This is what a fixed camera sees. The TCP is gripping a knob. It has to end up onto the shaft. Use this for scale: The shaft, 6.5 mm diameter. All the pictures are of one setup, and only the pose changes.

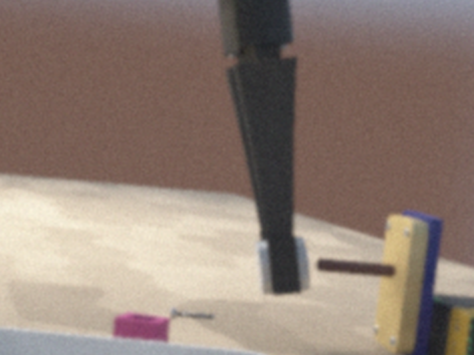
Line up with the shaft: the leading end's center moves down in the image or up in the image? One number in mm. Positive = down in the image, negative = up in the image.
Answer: 0
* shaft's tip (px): [317, 264]
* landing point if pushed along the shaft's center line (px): [317, 264]

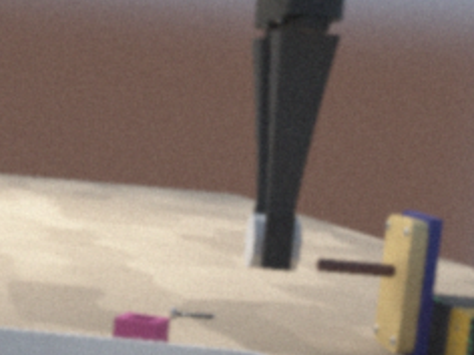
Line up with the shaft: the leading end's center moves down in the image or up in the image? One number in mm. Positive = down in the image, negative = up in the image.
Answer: 8
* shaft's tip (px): [317, 264]
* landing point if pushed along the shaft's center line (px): [320, 247]

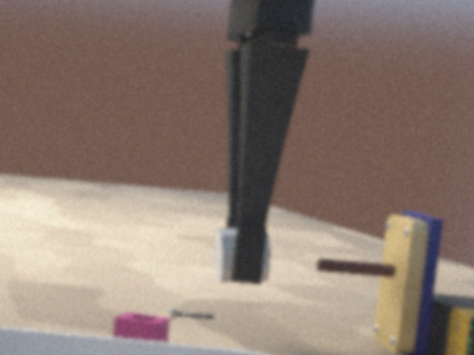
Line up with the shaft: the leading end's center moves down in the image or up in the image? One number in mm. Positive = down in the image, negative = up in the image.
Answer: 2
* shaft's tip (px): [317, 264]
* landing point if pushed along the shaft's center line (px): [318, 259]

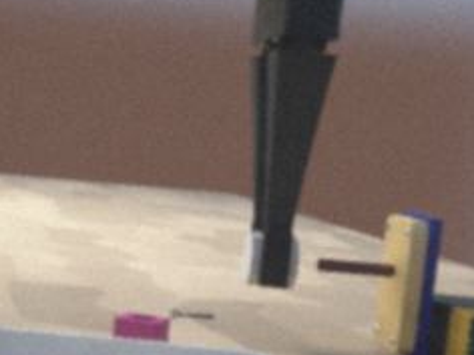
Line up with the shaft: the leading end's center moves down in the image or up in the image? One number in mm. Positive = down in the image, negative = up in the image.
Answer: 0
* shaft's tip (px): [317, 264]
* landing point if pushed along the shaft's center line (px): [317, 264]

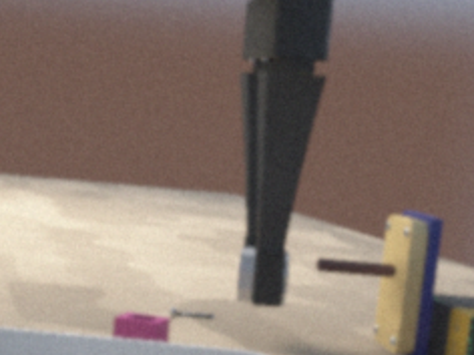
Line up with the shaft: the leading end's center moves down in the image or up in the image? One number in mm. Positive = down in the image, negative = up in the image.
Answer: -8
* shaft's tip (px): [317, 264]
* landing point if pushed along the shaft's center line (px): [315, 281]

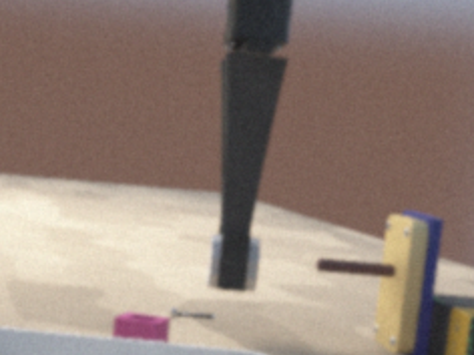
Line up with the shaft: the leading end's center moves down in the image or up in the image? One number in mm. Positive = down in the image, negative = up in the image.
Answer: -3
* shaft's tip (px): [317, 264]
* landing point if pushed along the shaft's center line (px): [315, 270]

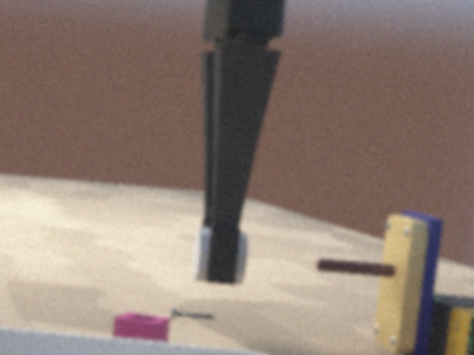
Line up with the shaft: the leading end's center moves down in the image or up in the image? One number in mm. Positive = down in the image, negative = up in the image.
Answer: 0
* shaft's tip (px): [317, 264]
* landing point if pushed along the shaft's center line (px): [316, 265]
